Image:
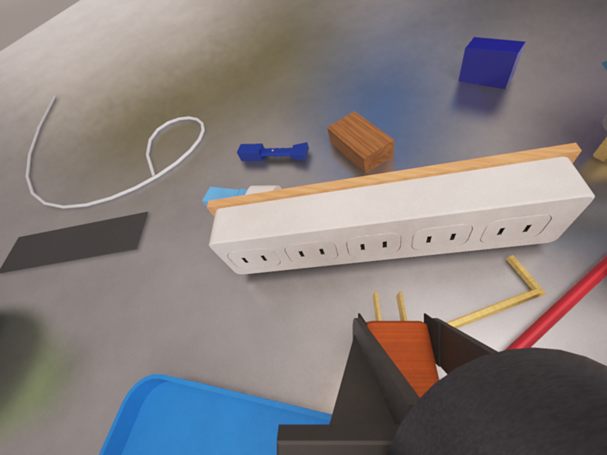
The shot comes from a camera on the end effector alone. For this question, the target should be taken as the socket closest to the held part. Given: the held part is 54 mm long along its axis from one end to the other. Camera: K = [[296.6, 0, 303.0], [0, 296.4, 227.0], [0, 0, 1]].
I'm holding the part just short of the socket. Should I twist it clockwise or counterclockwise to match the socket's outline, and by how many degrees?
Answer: Counterclockwise, 13 degrees.
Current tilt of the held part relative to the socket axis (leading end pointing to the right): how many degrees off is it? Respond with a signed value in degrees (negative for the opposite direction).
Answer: 0
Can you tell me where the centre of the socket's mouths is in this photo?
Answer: x=373, y=245
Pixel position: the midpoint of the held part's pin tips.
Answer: x=386, y=293
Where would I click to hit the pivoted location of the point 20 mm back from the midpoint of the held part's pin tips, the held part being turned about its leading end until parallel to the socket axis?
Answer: x=393, y=332
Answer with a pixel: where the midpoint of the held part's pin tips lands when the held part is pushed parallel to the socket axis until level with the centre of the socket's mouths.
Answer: x=379, y=245
